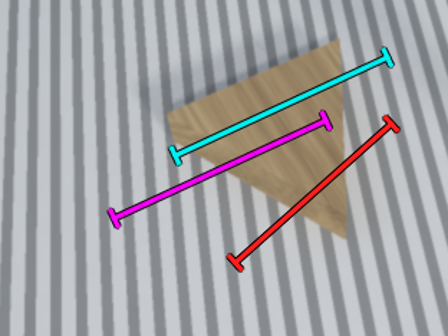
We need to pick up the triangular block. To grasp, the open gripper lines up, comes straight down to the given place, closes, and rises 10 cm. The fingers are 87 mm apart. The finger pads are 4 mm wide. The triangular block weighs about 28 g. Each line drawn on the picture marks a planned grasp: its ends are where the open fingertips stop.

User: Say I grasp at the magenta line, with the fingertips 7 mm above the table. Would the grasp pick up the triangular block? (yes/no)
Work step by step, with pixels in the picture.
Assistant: Open fingertips: (114, 218) and (325, 120)
Way in: a finger hits the triangular block at (337, 103).
Answer: no
